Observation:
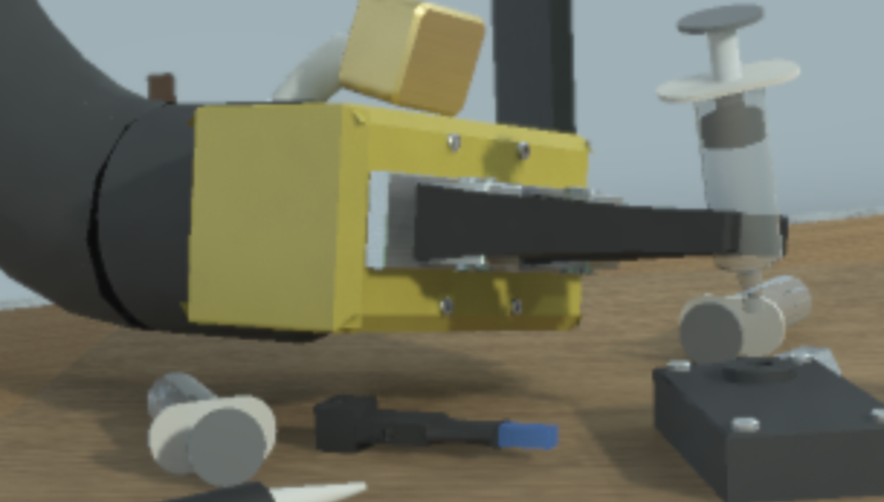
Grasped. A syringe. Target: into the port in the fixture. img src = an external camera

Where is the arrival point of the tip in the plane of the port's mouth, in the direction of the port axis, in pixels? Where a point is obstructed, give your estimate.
(754, 363)

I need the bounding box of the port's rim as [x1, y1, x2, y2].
[744, 360, 773, 366]

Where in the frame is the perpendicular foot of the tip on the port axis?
(758, 309)

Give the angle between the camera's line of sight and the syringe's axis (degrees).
68°

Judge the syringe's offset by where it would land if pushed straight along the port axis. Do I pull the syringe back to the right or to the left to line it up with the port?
right

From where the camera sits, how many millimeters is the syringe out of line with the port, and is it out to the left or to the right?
1.1 mm, to the left

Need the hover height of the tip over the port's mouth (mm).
13.6 mm

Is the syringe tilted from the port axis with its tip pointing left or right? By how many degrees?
Right, 5°

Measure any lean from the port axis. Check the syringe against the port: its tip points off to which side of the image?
Right

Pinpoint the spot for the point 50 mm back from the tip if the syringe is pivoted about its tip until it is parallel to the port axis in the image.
(751, 107)

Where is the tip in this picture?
(753, 310)

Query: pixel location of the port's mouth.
(758, 363)

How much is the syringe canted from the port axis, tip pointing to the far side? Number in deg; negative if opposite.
12

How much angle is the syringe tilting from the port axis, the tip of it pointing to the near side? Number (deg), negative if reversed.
-12

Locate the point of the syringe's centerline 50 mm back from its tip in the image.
(731, 116)

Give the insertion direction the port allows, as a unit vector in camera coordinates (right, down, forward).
[0.07, 0.97, 0.22]
